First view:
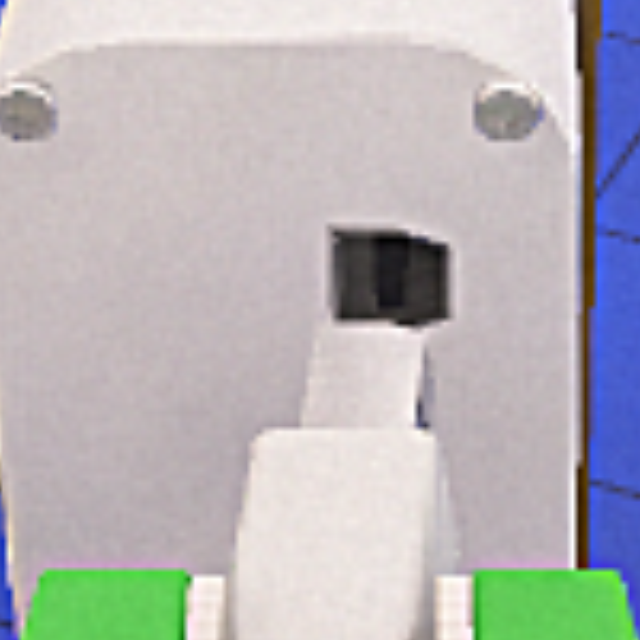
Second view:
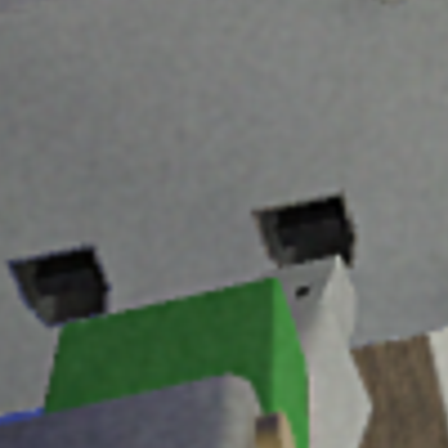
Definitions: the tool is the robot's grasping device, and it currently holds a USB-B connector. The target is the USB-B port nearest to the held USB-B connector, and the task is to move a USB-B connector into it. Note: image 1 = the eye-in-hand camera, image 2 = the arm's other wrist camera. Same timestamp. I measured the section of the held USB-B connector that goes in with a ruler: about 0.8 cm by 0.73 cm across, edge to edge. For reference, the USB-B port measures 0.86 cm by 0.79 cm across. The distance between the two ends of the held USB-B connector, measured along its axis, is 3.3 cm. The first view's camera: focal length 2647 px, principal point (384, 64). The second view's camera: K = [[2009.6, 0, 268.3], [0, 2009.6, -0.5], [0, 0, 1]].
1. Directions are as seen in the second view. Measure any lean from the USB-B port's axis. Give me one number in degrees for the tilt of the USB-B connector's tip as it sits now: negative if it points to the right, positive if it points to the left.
-10°

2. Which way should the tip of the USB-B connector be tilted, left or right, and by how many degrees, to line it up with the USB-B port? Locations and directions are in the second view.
Left, 10 degrees

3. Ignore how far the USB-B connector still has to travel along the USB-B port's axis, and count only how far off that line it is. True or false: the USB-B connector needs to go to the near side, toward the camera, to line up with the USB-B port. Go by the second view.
False

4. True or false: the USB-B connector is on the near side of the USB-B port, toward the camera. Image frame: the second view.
True

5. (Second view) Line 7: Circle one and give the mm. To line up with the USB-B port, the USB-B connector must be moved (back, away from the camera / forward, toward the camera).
Back, away from the camera, 0.9 mm

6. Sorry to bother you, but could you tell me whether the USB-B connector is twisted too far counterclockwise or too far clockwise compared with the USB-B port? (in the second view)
Counterclockwise

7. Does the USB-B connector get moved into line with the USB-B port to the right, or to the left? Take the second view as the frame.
left

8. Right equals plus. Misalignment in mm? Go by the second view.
1.1 mm

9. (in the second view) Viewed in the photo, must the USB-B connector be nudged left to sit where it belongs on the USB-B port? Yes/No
Yes
